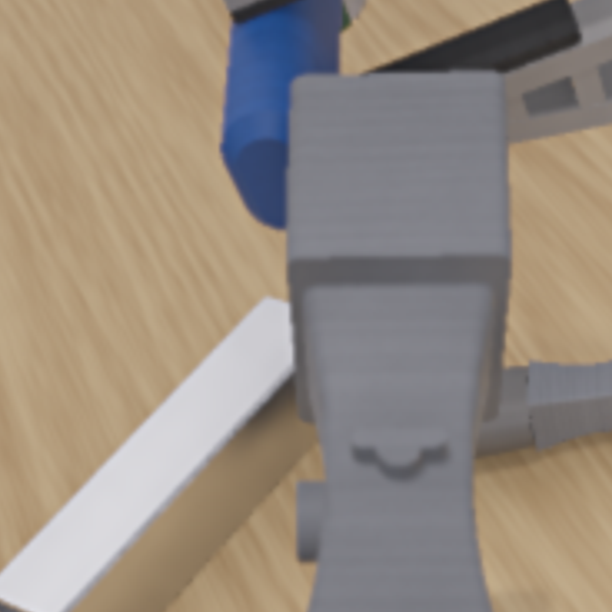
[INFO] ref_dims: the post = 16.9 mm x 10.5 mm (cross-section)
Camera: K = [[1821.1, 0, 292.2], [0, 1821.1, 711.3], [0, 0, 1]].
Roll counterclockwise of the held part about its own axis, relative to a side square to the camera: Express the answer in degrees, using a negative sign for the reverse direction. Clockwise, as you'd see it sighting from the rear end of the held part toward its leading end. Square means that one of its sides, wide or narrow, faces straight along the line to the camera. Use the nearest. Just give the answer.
0
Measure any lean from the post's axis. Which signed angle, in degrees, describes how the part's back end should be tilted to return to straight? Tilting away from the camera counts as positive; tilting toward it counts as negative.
-9°
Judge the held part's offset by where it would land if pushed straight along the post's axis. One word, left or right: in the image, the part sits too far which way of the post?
right
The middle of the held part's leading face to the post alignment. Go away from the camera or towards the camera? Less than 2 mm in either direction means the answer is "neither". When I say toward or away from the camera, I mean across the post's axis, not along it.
away
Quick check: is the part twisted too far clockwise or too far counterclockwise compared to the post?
clockwise
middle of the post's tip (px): (277, 185)
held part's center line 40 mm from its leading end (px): (398, 489)
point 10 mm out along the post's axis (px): (274, 247)
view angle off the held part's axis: 48°
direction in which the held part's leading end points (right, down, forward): [0.02, -0.91, 0.42]
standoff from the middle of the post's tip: 2.4 mm
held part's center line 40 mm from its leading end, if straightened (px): (396, 448)
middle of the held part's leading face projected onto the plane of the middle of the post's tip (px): (397, 153)
